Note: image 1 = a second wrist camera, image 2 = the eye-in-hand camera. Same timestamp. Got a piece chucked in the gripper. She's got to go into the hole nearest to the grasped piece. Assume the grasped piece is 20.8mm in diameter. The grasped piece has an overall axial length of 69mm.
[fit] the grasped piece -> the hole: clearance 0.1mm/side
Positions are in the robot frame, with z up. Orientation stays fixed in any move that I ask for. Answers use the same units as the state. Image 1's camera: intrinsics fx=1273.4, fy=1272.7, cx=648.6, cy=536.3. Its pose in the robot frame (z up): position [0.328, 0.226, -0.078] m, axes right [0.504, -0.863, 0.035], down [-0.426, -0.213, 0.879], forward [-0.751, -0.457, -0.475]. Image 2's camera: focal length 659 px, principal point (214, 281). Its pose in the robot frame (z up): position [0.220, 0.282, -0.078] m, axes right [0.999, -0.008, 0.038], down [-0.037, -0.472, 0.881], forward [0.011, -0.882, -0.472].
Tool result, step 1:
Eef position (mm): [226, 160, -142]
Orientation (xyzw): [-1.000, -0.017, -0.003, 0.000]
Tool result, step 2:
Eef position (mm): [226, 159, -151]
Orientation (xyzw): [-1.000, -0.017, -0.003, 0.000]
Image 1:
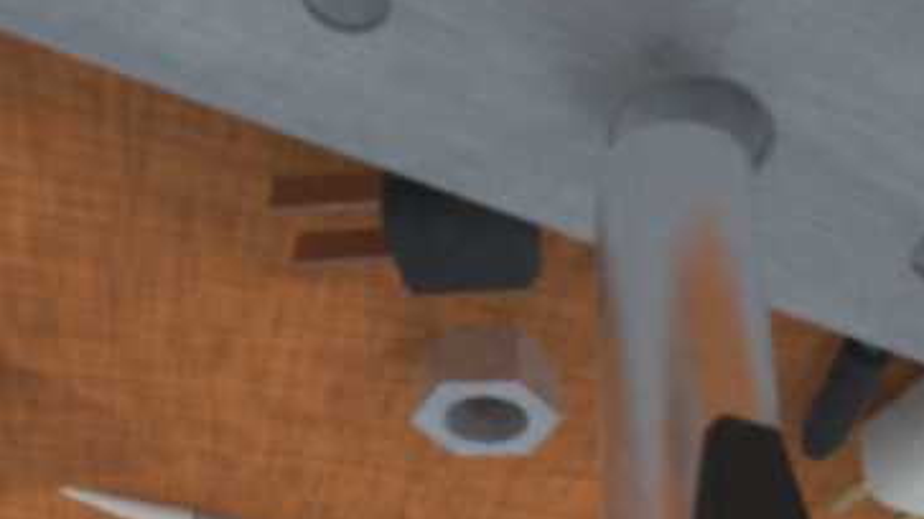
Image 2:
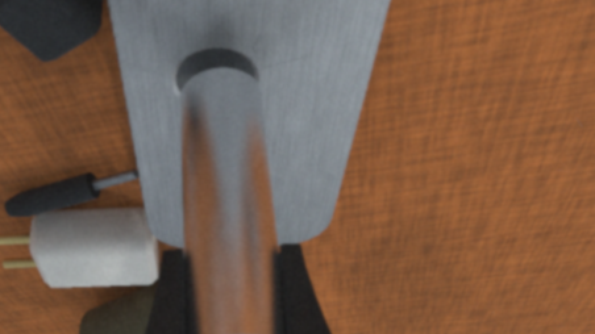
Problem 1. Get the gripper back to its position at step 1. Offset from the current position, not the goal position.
[0, 1, 9]
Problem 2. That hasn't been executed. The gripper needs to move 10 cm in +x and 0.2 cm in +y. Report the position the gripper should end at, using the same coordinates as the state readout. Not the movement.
[326, 161, -151]
